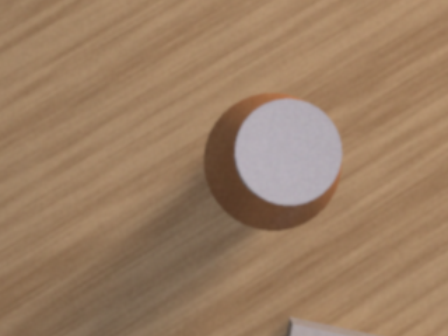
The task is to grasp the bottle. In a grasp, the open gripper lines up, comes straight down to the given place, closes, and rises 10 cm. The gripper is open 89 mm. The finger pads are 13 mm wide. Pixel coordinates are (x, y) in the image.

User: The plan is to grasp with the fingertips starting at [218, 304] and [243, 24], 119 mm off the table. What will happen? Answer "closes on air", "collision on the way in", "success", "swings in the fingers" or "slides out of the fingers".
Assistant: slides out of the fingers
